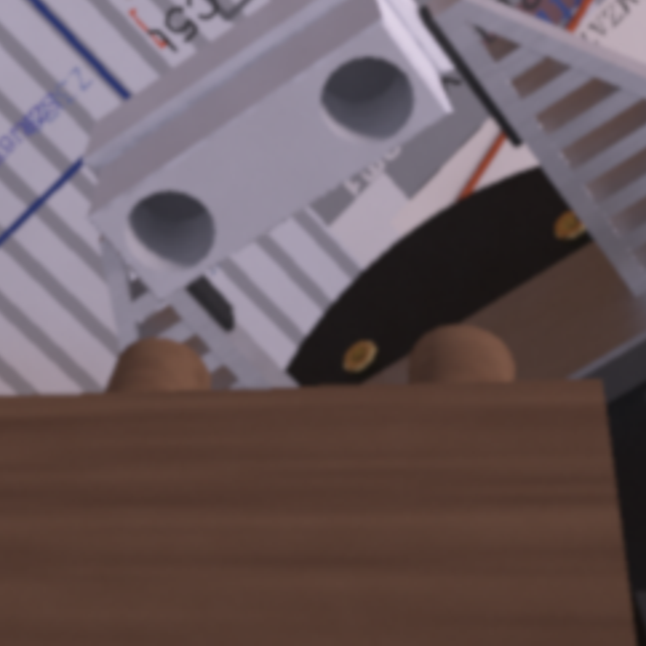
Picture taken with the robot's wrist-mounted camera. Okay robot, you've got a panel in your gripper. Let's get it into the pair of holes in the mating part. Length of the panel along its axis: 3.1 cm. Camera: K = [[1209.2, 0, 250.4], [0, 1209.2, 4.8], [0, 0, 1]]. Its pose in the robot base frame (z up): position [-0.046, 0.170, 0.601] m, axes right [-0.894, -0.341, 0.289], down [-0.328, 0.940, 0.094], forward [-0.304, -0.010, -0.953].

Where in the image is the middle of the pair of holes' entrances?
(267, 167)
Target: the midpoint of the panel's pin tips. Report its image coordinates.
(309, 366)
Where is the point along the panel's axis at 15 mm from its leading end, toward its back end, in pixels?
(278, 525)
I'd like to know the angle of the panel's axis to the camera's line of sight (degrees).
41 deg
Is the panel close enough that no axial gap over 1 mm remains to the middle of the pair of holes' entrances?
No
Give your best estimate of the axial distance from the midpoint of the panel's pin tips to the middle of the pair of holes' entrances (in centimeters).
2.48 cm
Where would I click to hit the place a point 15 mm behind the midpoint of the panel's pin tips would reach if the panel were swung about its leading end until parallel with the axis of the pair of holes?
(319, 505)
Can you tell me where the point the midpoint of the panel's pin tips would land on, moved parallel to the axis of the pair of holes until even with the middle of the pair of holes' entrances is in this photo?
(297, 214)
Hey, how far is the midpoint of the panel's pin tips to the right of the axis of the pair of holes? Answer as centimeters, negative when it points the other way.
0.26
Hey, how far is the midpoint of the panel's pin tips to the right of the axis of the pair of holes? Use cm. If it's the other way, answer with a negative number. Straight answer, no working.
0.26
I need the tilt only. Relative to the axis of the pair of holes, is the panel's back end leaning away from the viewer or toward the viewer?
Away
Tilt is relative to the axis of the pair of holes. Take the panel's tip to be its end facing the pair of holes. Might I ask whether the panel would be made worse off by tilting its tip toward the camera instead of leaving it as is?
Yes
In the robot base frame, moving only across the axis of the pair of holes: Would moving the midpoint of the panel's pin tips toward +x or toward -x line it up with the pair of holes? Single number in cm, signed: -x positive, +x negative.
-0.45
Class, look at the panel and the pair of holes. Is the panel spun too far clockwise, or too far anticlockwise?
clockwise
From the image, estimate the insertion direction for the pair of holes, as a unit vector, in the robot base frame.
[-0.20, -0.29, -0.94]
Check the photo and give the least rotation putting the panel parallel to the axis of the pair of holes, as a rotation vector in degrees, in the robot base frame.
[10, -6, 0]
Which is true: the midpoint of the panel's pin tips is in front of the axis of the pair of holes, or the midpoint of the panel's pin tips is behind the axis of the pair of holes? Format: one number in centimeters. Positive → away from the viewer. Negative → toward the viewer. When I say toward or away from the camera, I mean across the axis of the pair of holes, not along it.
0.50
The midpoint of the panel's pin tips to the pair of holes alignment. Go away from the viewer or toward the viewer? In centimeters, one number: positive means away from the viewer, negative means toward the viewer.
-0.50
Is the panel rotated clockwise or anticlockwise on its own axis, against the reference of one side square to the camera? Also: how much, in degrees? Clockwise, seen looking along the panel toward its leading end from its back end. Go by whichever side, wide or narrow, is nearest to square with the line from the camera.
Anticlockwise, 18 deg
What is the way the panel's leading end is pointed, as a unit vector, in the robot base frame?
[-0.30, -0.45, -0.84]
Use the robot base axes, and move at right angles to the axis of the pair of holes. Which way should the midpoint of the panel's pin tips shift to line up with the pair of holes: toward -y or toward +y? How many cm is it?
-y, 0.33 cm
